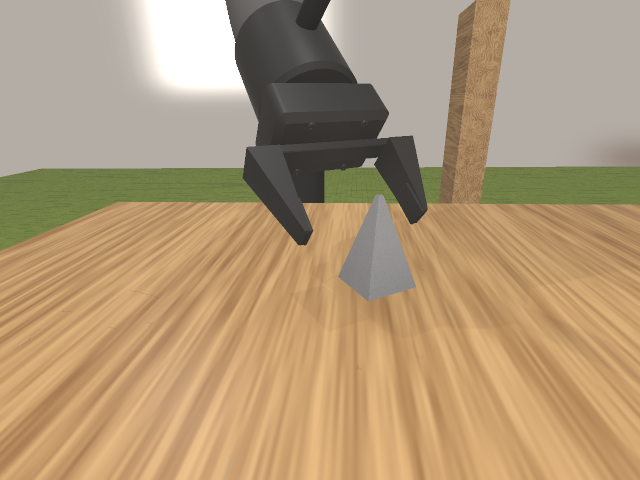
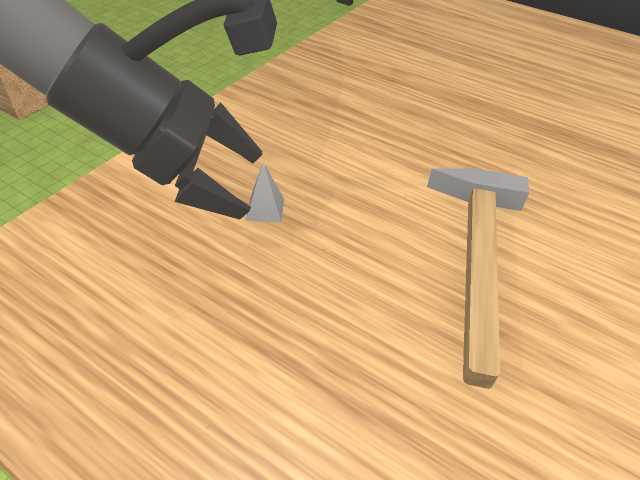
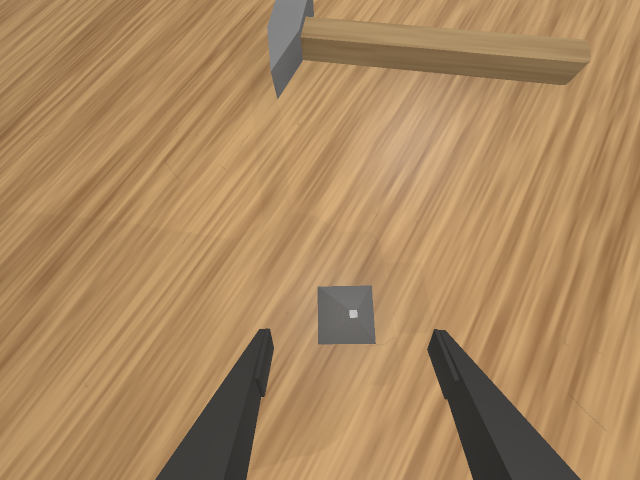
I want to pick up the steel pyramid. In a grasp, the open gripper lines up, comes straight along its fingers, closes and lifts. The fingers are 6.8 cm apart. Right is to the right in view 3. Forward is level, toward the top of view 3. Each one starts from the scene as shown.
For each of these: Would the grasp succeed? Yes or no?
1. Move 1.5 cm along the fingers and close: Yes
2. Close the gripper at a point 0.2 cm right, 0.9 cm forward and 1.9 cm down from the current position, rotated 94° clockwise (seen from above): Yes
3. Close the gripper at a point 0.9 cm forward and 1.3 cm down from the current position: Yes
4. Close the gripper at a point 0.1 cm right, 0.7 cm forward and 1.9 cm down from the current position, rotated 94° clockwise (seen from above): Yes
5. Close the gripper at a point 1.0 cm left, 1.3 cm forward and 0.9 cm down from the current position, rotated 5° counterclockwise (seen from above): Yes
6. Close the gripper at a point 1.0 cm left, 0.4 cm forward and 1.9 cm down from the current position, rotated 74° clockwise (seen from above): No
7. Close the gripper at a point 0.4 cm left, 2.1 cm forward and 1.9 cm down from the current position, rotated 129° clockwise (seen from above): No
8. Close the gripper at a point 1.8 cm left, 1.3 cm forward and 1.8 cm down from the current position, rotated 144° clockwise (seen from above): No
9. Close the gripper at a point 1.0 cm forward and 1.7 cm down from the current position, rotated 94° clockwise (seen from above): Yes
